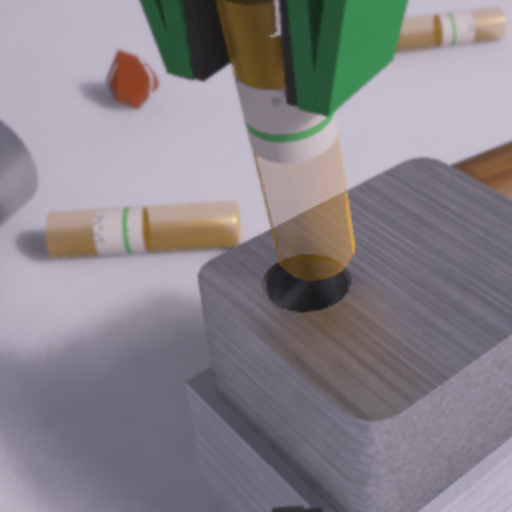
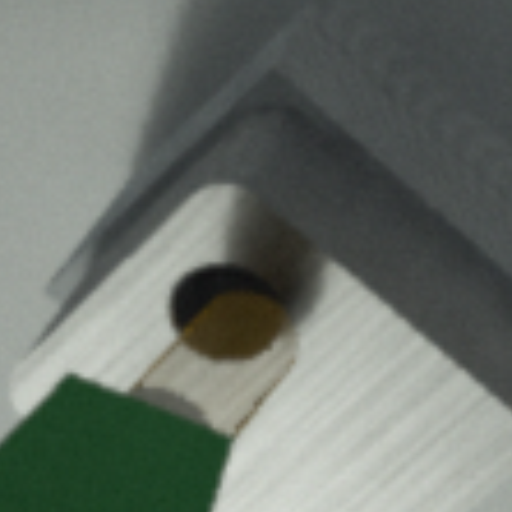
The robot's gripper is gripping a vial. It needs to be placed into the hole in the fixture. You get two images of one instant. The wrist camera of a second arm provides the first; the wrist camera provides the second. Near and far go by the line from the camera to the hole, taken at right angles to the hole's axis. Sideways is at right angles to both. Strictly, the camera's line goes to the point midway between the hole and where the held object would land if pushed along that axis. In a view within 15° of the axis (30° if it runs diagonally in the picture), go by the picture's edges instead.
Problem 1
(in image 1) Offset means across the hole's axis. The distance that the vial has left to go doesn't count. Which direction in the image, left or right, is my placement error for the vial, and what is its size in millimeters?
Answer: Right, 1.9 mm
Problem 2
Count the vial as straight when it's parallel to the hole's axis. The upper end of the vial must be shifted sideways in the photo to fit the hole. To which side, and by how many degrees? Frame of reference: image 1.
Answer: Right, 5°
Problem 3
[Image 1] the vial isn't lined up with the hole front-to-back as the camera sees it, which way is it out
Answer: back, away from the camera
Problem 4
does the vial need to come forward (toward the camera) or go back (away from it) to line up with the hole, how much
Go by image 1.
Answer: forward, 3.5 mm
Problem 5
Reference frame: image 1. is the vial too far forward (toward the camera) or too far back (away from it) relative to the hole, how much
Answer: too far back, 3.5 mm
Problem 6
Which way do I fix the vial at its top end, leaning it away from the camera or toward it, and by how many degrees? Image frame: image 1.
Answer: Away from the camera, 7°
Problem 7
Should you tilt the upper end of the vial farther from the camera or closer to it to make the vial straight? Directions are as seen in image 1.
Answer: farther
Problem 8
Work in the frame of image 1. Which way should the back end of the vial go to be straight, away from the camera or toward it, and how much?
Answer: Away from the camera, 7 degrees.
